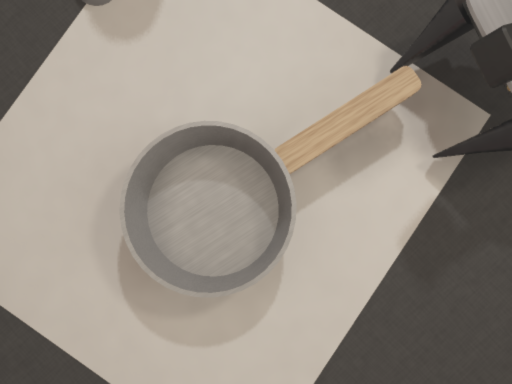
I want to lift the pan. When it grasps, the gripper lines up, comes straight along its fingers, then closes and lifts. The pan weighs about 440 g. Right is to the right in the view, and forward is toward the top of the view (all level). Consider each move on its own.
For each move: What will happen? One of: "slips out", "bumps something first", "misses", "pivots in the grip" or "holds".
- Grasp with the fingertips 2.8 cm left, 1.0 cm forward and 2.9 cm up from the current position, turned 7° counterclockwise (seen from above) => pivots in the grip
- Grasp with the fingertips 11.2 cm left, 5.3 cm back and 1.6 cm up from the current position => holds
